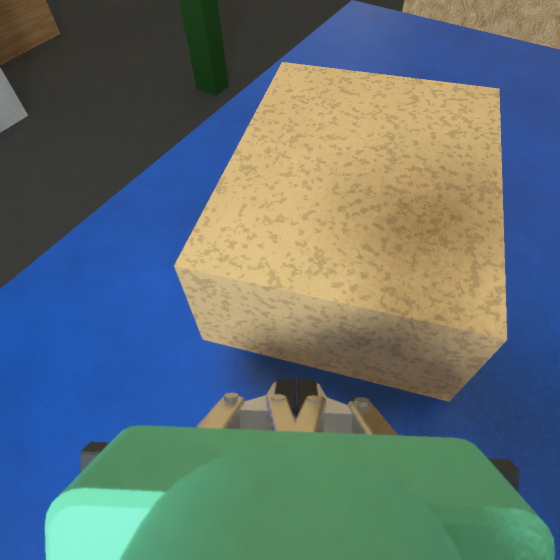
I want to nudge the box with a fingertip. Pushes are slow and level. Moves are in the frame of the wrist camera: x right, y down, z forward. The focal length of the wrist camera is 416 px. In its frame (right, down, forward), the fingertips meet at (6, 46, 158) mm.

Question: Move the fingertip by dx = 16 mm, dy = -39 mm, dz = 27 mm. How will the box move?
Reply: It slides along with almost no turn.

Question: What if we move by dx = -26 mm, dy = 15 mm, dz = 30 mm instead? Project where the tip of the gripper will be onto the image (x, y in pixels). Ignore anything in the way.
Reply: (236, 415)

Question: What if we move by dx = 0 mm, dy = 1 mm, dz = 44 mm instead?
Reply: (292, 377)

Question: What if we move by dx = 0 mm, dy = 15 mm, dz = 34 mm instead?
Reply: (293, 411)

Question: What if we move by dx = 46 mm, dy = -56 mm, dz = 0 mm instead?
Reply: (417, 252)

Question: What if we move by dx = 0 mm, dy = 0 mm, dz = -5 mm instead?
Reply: (296, 404)

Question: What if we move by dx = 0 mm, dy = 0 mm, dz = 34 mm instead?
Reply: (293, 379)
